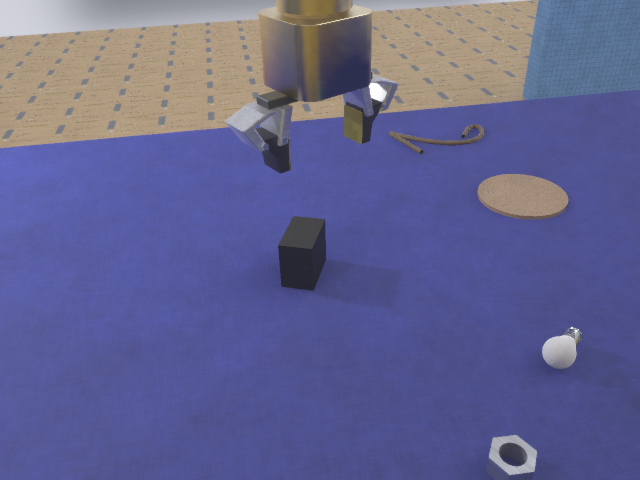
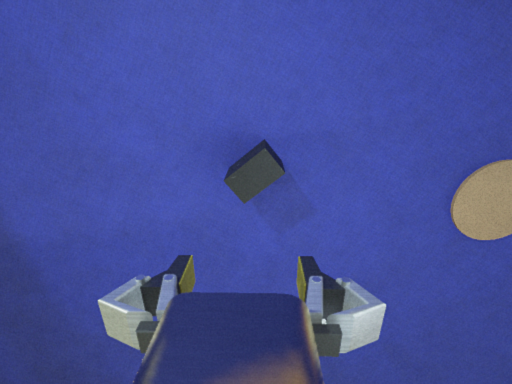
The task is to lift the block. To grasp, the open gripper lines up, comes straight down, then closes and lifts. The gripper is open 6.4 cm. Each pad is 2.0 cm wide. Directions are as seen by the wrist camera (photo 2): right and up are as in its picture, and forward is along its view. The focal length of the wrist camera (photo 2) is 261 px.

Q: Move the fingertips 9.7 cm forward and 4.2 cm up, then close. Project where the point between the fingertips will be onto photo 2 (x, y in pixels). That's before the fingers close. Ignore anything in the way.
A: (249, 198)

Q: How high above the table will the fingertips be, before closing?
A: 2.4 cm

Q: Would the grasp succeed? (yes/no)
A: no

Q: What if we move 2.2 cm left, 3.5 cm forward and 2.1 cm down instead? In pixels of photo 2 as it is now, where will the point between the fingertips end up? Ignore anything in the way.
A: (218, 283)

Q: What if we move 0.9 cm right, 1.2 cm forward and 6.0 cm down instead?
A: (260, 353)

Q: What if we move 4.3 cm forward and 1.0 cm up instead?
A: (247, 240)

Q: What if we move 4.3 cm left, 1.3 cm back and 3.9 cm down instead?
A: (169, 344)

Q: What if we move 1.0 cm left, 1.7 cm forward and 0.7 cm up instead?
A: (231, 251)

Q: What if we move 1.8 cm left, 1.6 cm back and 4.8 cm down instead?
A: (212, 363)

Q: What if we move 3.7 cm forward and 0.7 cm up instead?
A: (247, 246)
